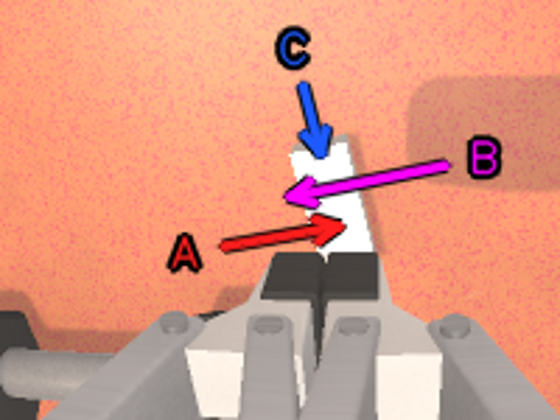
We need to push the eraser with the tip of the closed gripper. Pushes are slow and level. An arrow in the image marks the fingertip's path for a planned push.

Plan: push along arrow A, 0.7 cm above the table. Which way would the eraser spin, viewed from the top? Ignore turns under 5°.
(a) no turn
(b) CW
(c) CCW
c
